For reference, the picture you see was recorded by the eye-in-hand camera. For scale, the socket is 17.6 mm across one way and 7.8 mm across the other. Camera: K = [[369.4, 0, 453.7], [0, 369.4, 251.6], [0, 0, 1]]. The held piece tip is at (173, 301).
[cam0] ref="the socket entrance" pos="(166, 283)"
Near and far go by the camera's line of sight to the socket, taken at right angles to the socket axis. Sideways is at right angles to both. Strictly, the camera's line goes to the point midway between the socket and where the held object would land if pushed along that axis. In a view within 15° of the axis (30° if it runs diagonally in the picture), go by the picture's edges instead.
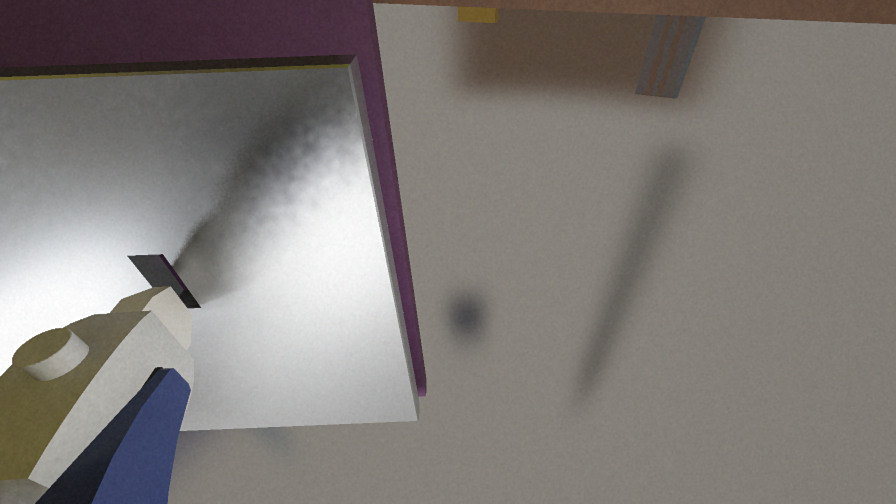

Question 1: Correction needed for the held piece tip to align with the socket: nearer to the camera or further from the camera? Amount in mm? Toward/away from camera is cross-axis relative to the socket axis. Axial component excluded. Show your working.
Tip at (173, 301), socket at (166, 283)
Gap along the axis ≈ 1.3 mm
Pushed straight in, it lands at (176, 297)
Its miss has a component of 8.7 px further from the camera
Scale that way ≈ 2.66 px/mm
Offset = 8.7 / 2.66 = 3.3 mm
So: Nearer, 3.3 mm
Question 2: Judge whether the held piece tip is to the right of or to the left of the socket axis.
Right
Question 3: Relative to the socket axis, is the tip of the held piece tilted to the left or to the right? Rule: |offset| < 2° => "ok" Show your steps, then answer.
Tip at (173, 301)
30 mm back along its center line: (83, 429)
If it were straight, that would be at (79, 429)
The difference has a component of 3.2 px to the right
At about 6.96 px/mm, that's 3.2 / 6.96 = 0.5 mm
Its back end leans asin(0.5 / 30) = 1° that way, so its tip points to the left
So: ok
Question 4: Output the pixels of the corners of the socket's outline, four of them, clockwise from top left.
(126, 255), (163, 254), (201, 307), (169, 309)
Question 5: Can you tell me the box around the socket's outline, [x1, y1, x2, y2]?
[126, 254, 201, 309]
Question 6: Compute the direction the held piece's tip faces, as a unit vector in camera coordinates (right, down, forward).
[-0.05, -0.65, 0.76]
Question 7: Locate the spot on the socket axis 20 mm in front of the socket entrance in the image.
(107, 358)
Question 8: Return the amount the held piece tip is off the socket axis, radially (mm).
4.6 mm
